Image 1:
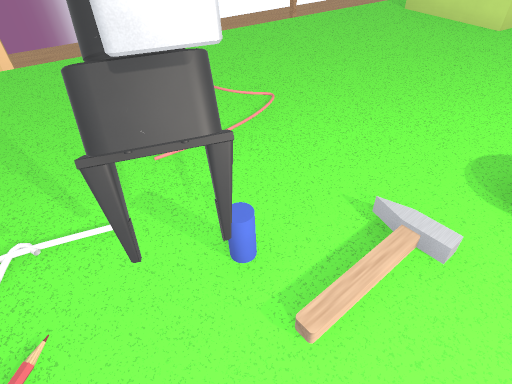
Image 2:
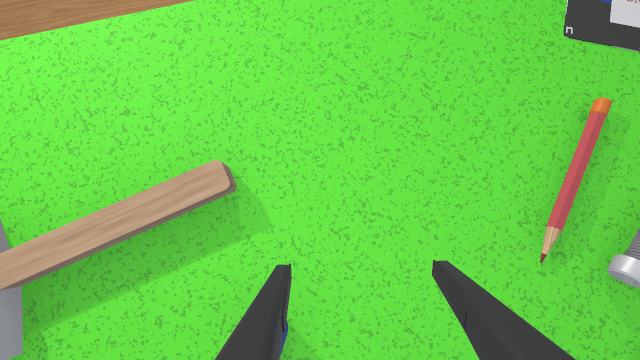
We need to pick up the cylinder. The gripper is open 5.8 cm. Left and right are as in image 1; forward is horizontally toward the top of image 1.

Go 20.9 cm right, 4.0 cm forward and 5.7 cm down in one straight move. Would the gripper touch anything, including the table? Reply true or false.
true
